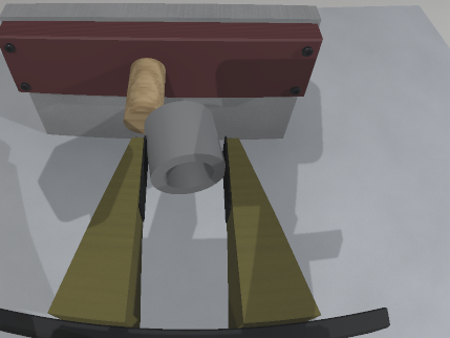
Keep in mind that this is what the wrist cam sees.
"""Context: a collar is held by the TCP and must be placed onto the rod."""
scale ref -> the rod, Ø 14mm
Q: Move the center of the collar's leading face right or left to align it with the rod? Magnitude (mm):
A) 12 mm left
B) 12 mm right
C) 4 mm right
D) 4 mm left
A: A
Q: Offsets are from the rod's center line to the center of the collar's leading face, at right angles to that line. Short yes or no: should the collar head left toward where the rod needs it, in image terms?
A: Yes
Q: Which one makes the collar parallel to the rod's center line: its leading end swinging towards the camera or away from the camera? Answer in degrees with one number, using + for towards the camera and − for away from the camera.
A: 5
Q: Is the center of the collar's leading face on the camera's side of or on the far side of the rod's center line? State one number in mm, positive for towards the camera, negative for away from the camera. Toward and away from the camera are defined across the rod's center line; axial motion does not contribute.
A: 6
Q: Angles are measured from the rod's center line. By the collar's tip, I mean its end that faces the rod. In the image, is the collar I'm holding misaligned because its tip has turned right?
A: No
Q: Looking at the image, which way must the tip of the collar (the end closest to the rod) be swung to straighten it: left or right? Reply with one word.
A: right
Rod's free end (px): (143, 123)
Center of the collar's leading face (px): (178, 123)
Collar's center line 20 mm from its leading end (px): (188, 172)
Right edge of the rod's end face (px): (162, 124)
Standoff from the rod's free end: 3 mm
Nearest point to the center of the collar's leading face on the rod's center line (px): (142, 130)
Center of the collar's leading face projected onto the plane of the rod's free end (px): (178, 116)
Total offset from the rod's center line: 14 mm
